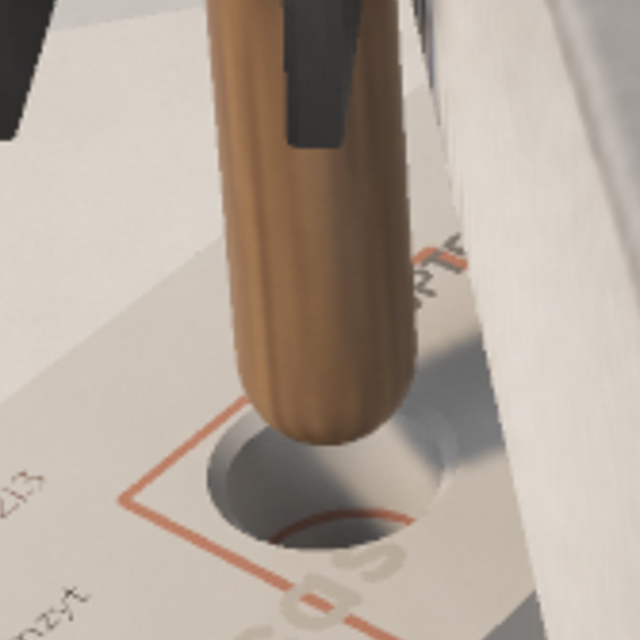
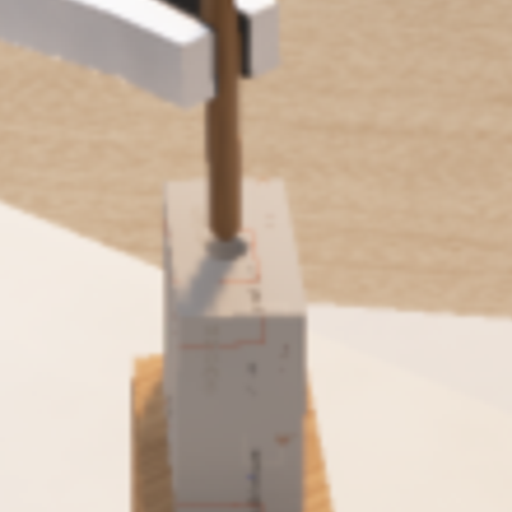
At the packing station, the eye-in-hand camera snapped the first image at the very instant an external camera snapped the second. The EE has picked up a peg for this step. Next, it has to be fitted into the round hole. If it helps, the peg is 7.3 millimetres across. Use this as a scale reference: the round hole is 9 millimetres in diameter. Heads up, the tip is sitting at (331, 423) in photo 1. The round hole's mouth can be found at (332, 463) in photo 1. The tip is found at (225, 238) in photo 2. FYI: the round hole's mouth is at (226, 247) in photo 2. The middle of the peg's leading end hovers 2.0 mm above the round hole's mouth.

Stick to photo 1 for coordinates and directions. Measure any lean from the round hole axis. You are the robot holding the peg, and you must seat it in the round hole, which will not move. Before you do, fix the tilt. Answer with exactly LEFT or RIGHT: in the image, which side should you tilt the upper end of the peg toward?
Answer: LEFT

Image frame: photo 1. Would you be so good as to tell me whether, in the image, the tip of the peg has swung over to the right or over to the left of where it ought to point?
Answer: It has swung 3° over to the left.

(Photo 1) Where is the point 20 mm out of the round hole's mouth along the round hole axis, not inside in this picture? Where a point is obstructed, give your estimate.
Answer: (278, 48)

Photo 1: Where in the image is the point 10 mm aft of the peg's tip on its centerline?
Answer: (317, 219)

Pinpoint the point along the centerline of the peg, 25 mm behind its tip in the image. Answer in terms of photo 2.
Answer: (222, 129)

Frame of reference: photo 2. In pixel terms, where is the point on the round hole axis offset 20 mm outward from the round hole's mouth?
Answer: (227, 159)

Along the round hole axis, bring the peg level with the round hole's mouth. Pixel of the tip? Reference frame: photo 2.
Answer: (225, 247)

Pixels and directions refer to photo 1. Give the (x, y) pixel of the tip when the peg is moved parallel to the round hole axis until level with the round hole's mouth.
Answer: (336, 463)
